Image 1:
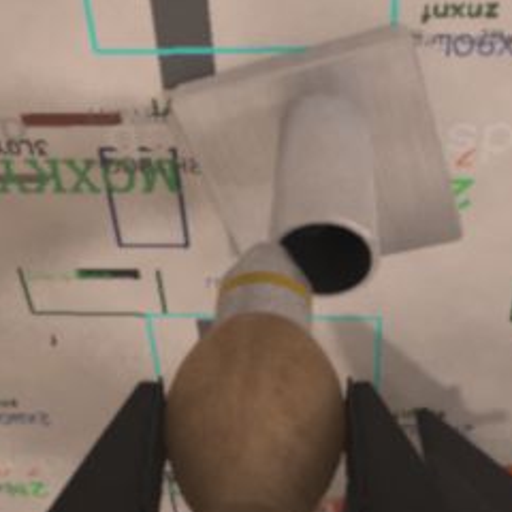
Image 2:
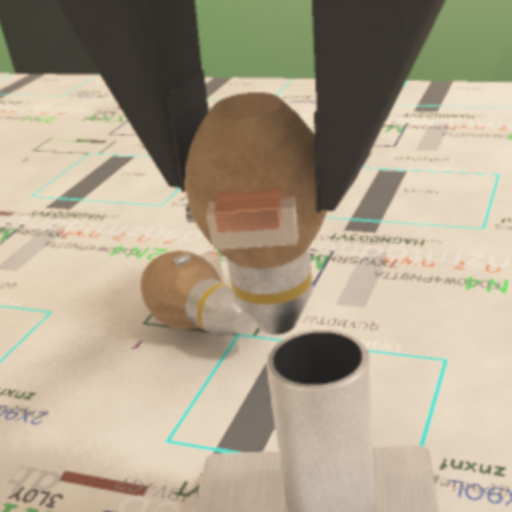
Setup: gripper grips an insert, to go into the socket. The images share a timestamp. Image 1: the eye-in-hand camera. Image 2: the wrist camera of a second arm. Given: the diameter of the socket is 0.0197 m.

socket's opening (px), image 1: (323,260)
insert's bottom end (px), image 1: (268,257)
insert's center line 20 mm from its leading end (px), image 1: (261,345)
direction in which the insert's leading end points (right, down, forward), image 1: [0.05, -0.57, 0.82]
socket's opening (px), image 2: (317,357)
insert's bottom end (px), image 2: (277,323)
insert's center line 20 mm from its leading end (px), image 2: (266,245)
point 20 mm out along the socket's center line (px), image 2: (310,277)
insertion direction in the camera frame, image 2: [0.07, 0.78, 0.62]
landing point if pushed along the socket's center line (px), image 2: (279,339)
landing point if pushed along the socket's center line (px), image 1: (269,241)
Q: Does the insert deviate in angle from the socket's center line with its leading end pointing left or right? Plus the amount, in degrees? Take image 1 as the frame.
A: 0 degrees
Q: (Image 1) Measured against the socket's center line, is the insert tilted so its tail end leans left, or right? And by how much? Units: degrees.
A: 0 degrees
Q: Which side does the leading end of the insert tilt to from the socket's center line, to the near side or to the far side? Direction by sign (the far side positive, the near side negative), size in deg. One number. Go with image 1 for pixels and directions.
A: -3
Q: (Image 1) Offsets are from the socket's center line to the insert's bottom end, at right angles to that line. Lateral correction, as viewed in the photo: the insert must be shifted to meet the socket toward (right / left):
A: Right
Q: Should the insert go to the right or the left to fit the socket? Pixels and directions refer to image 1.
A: It should go to the right.
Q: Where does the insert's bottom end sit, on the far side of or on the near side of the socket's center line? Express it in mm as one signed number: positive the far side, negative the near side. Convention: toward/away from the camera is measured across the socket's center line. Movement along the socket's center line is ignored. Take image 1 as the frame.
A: -4
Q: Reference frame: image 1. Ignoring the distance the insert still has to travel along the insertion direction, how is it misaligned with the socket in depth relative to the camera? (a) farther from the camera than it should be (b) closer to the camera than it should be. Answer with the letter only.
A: b
